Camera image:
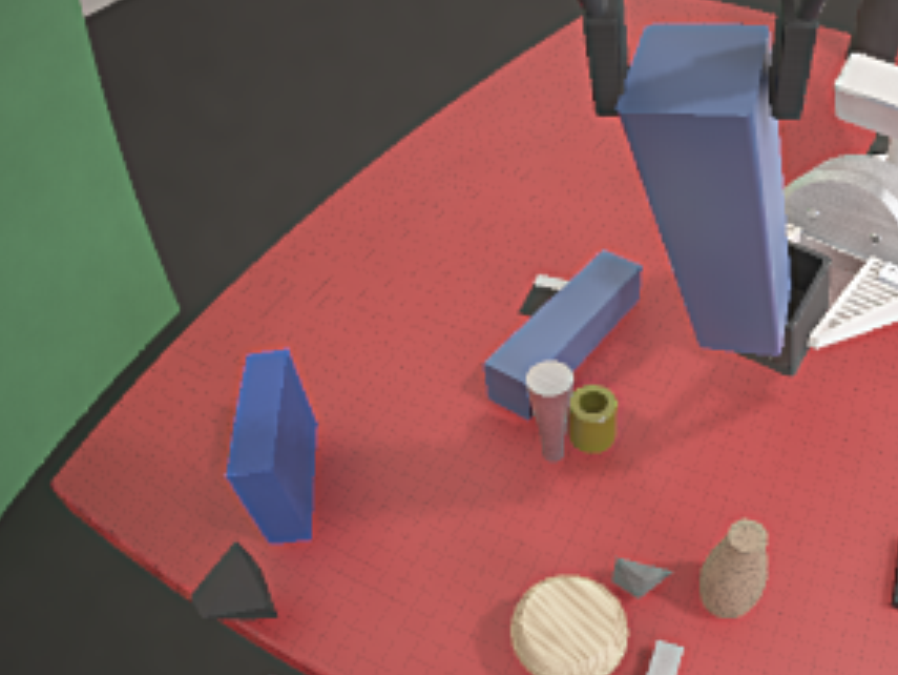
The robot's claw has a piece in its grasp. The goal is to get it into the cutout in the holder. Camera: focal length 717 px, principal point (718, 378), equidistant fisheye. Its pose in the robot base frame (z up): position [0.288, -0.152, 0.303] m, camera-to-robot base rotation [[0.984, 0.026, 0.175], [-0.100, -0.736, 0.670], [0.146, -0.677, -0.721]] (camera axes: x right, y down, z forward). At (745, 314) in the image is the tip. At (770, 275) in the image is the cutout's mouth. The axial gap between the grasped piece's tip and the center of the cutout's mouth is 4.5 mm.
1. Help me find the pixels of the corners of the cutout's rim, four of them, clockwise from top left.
(753, 230), (825, 259), (789, 323), (715, 291)
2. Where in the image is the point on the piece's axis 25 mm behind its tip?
(738, 279)
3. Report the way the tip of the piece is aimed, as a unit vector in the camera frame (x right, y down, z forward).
[0.12, 0.38, 0.92]
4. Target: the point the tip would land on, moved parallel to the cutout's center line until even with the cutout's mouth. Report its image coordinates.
(745, 320)
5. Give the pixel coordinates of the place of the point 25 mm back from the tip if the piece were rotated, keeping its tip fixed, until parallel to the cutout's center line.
(739, 277)
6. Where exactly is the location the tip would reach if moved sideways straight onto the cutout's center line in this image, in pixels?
(770, 269)
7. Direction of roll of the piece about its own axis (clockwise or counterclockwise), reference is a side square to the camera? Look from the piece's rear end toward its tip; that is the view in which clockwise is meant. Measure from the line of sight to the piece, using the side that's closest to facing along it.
Clockwise
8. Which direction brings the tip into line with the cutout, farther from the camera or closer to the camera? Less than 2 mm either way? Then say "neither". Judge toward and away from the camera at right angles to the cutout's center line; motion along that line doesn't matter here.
Farther
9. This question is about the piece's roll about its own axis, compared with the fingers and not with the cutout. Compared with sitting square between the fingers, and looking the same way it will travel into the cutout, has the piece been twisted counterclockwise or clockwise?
clockwise
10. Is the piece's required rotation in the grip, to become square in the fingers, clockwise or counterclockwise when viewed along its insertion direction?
Counterclockwise
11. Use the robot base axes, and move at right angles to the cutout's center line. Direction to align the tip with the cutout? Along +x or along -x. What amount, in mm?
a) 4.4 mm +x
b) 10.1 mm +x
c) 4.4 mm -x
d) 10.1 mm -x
b
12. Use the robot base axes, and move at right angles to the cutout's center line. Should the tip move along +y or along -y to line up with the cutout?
+y
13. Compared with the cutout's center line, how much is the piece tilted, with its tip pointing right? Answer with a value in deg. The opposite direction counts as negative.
1
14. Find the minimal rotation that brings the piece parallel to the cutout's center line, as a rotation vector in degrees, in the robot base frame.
[-1, 1, 0]
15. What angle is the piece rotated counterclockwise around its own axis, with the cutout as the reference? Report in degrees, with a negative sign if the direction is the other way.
19
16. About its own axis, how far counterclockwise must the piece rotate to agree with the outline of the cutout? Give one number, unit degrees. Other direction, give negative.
-19
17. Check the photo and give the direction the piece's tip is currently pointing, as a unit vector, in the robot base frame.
[0.29, 0.32, -0.90]
